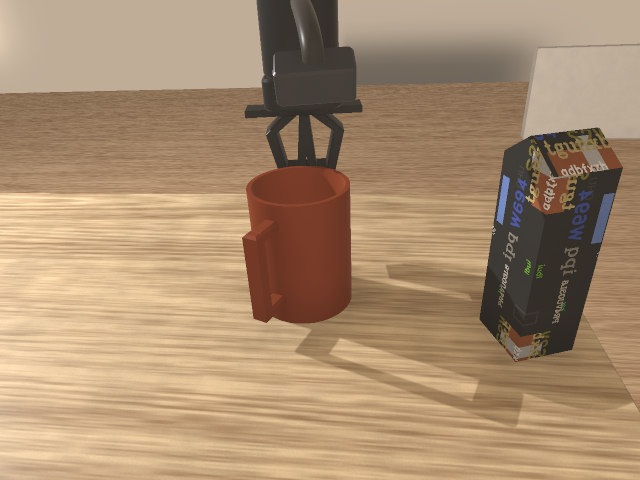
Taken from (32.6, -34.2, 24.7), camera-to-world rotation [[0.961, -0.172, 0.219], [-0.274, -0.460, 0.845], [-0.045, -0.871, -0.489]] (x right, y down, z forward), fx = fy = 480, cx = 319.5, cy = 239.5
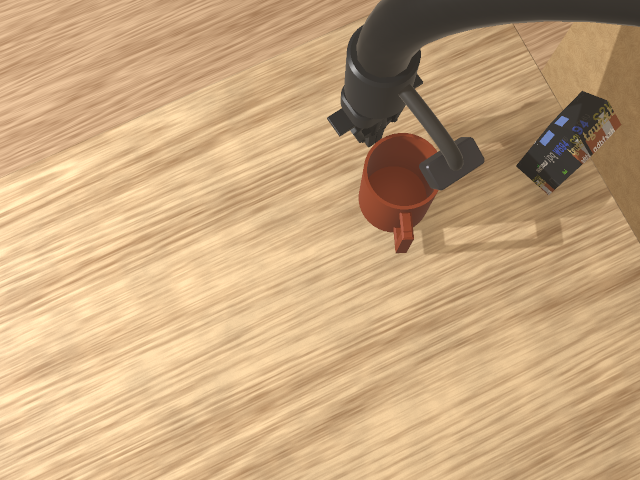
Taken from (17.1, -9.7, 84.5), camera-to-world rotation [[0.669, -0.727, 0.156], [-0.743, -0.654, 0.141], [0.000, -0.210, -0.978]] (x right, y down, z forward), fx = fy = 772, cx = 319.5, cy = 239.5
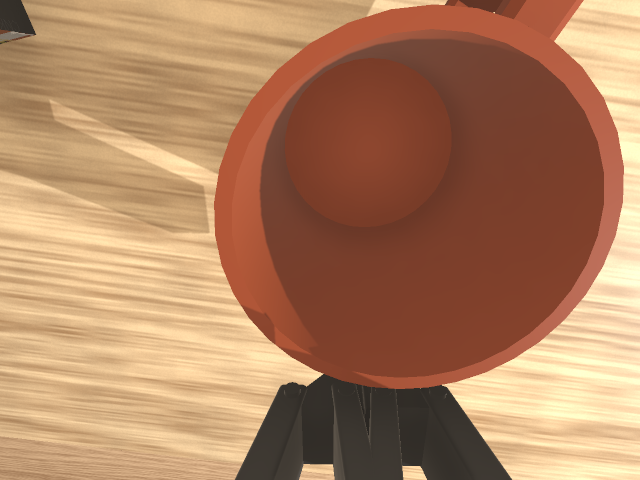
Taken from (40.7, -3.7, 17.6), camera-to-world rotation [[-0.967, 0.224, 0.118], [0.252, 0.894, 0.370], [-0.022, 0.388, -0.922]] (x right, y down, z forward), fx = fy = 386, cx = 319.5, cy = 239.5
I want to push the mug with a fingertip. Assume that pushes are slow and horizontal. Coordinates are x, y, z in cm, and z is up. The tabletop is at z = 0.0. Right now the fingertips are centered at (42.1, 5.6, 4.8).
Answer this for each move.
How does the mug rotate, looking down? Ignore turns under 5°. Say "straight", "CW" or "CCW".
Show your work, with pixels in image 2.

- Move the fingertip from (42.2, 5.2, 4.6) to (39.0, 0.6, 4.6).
Center of mass: (398, 192)
Path: (372, 136) to (384, 185)
Looking along the push, its line passes 1.2 cm right of the center of mass.
Pushing on the right turns it counterclockwise.
Answer: CCW
